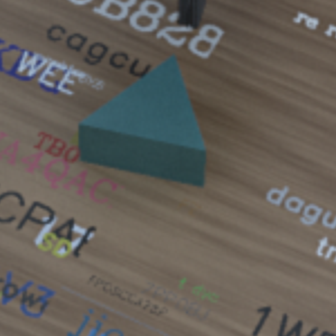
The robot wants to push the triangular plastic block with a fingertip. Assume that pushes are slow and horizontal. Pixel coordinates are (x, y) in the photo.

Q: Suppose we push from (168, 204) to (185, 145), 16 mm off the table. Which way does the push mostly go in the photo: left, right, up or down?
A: up

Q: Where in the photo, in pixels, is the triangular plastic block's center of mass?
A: (152, 127)

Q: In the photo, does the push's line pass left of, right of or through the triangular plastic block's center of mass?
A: Right of it

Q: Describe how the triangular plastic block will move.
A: It slides, and turns counterclockwise by about 30° (seen from above).
